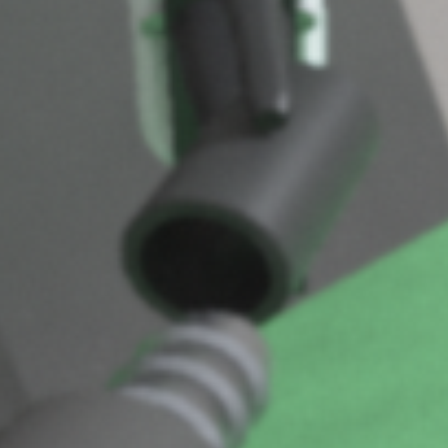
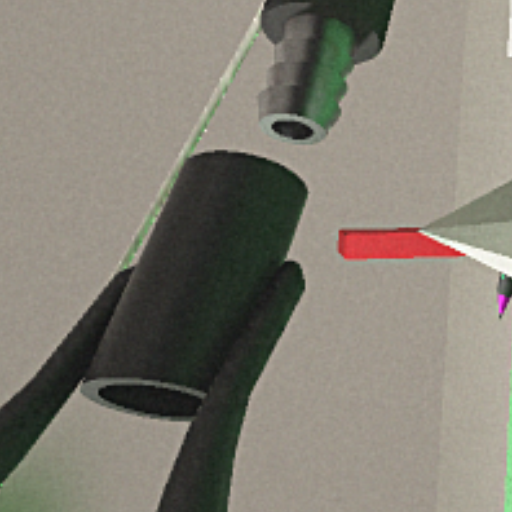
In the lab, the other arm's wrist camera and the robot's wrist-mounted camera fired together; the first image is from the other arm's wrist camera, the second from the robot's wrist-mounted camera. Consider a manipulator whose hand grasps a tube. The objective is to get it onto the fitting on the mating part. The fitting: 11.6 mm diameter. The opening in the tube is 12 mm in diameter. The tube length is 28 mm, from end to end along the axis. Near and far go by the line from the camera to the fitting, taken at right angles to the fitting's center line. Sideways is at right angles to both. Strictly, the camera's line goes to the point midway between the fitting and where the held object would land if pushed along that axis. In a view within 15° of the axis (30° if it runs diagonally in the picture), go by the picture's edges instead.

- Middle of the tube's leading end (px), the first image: (205, 269)
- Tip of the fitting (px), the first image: (221, 355)
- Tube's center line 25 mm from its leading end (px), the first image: (298, 136)
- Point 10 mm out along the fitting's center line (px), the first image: (269, 292)
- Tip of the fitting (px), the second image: (292, 129)
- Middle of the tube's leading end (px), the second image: (247, 180)
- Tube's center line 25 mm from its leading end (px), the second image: (168, 375)
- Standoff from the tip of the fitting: 11.2 mm
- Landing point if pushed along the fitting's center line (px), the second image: (271, 106)
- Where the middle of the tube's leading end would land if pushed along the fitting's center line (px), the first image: (146, 339)

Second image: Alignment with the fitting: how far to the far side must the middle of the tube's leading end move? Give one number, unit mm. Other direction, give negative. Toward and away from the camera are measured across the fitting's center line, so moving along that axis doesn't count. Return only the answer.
5.3

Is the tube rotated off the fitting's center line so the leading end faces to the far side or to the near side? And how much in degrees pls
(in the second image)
Far side, 1.8°
